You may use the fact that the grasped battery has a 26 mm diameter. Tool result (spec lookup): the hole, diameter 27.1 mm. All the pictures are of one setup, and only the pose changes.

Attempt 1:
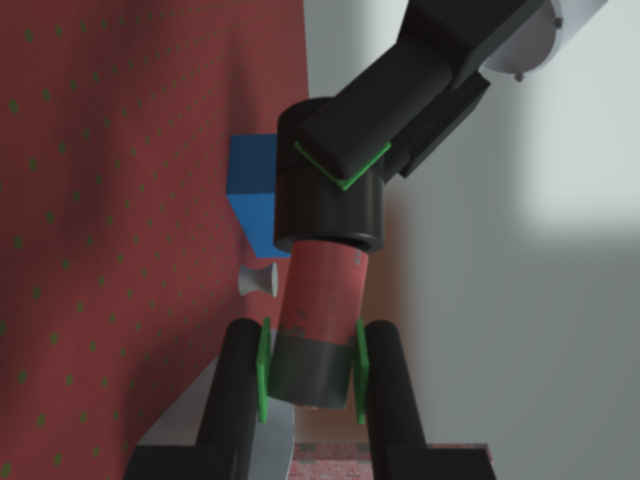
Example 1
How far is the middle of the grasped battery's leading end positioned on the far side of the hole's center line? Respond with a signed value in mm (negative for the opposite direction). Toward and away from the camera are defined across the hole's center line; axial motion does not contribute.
-10.9

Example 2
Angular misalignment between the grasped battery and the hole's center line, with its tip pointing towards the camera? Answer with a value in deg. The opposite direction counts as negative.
0

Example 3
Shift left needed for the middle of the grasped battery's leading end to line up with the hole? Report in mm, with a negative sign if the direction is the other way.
0.6

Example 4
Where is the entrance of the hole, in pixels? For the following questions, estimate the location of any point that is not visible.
[328, 246]

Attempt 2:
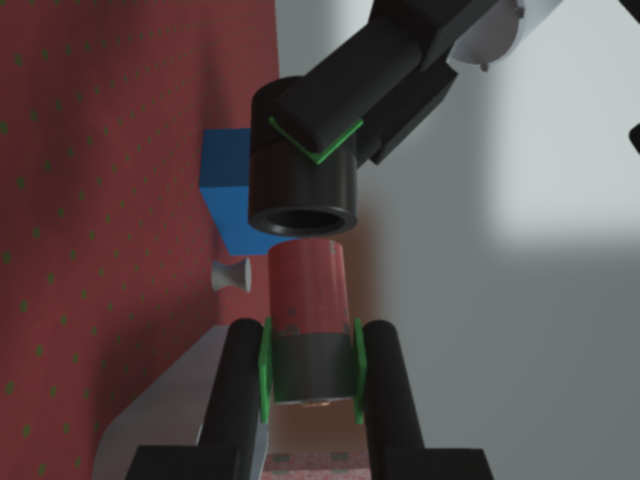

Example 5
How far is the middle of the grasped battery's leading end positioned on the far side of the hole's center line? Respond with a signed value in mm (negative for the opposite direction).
-7.4

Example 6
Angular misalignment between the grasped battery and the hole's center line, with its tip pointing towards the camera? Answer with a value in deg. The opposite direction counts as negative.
-5

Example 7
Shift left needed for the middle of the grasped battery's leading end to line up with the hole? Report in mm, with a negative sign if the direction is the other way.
0.7

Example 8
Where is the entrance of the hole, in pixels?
[302, 223]

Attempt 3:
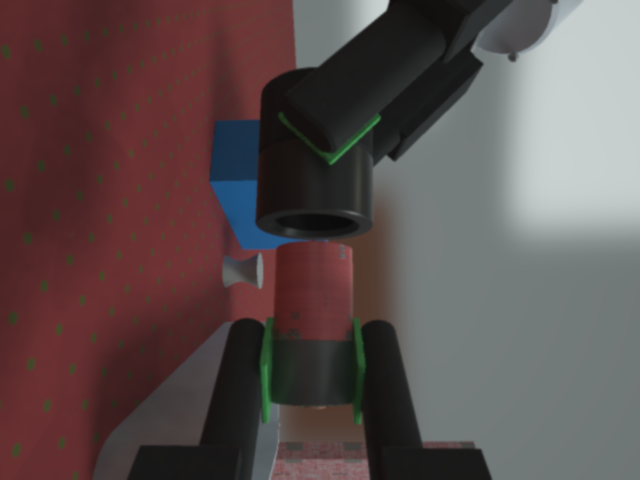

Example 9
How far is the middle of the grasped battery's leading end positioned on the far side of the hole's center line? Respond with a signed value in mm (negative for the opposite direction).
0.0

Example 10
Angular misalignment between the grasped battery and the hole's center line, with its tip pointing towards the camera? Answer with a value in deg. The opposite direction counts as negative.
0

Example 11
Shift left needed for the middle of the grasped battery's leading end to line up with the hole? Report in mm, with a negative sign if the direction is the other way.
0.0

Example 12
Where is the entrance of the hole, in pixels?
[314, 226]

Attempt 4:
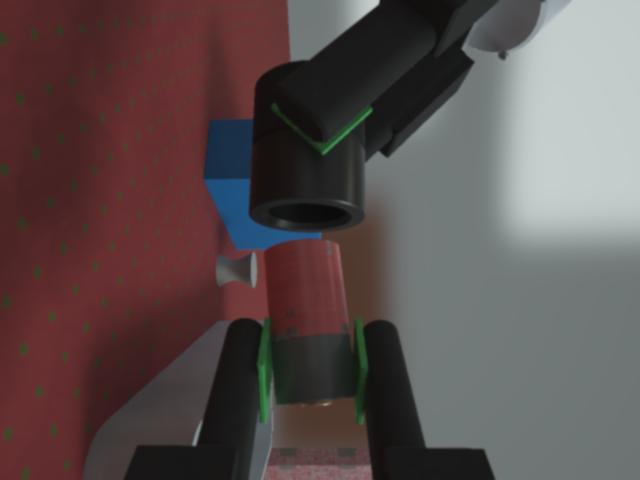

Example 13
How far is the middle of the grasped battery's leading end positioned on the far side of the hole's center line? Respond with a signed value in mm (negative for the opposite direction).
1.6

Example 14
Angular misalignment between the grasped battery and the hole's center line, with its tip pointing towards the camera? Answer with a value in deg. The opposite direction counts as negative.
-4

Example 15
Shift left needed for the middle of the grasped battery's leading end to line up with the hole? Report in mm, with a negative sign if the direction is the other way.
-1.8

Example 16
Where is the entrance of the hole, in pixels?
[307, 217]

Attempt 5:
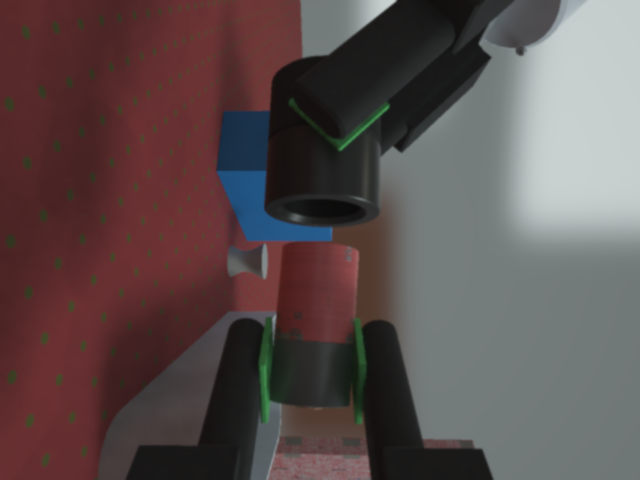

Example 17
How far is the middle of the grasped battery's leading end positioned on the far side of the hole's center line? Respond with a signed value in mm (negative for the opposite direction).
-2.2

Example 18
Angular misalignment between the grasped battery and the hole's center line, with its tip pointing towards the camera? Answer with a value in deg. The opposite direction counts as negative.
1

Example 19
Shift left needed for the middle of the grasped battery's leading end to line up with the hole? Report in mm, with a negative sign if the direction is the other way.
-0.1

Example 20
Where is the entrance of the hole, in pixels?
[321, 212]

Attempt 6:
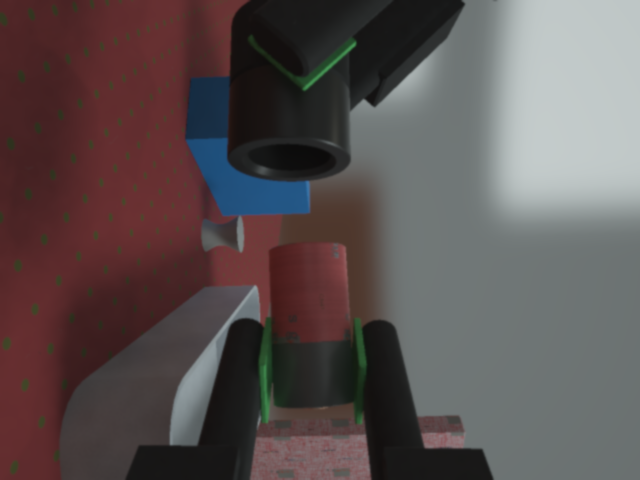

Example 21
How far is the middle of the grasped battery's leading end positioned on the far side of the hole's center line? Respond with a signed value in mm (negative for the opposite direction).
9.7

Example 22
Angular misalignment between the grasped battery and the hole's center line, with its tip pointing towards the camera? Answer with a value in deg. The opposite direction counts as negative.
0

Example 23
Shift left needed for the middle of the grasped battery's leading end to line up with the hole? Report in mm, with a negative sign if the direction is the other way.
5.9

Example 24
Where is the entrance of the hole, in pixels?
[289, 162]

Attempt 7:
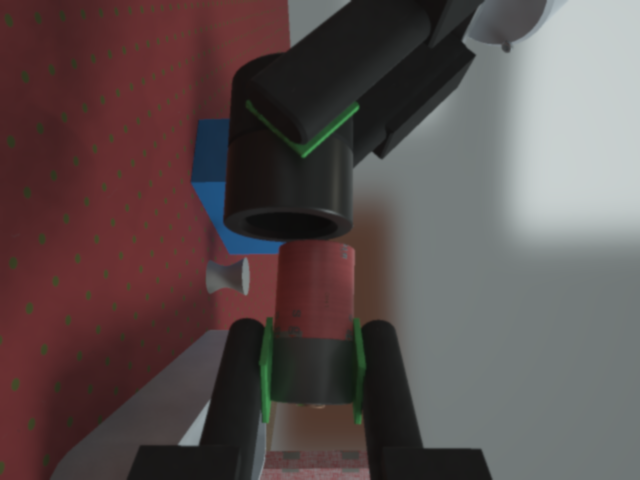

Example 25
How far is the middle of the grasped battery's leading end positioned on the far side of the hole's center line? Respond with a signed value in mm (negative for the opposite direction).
15.2

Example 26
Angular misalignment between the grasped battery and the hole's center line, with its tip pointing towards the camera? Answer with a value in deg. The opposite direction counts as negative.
-1

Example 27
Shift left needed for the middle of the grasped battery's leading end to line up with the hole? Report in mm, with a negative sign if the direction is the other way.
9.3

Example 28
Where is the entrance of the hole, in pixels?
[288, 227]

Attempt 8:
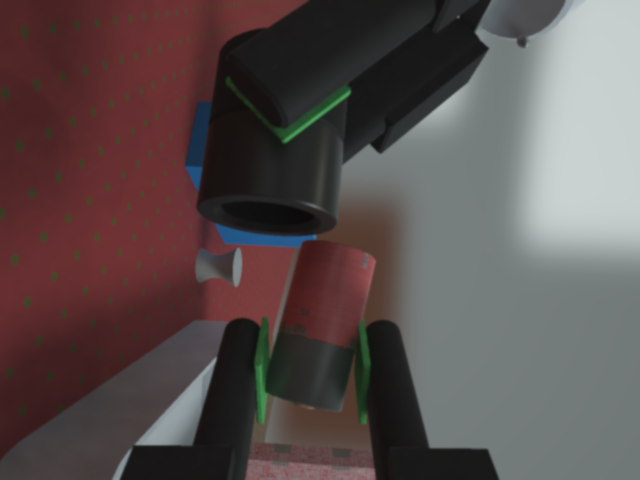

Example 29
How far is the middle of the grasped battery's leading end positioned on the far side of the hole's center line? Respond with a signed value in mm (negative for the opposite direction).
26.0

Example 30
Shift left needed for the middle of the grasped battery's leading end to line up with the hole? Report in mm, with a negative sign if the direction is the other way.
23.1

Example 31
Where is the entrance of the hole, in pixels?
[267, 218]
